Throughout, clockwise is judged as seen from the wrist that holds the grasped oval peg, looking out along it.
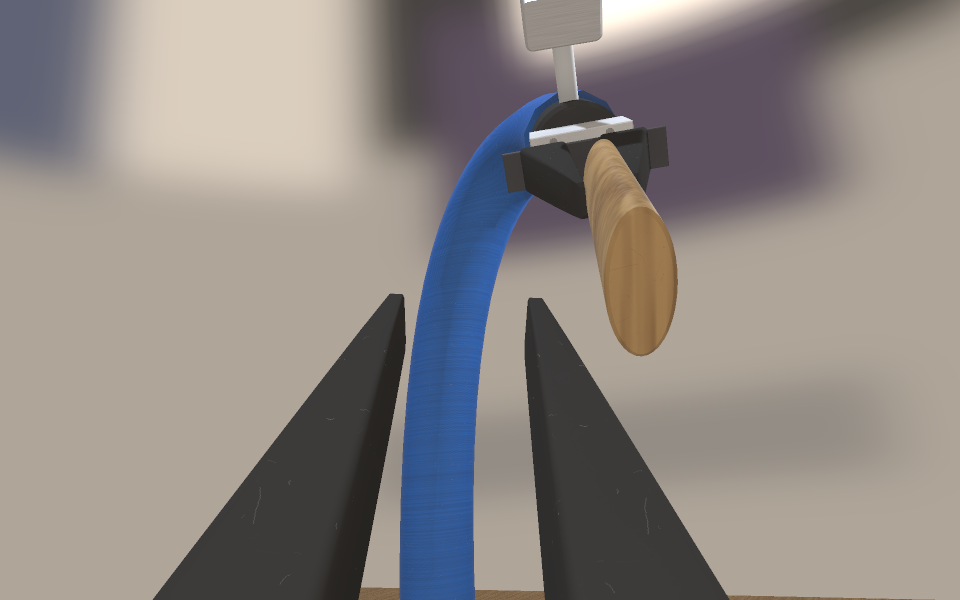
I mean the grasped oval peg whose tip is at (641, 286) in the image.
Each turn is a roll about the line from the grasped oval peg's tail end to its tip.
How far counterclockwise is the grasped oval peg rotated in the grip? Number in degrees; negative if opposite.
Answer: 5
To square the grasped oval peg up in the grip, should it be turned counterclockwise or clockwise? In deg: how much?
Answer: Clockwise, 5 degrees
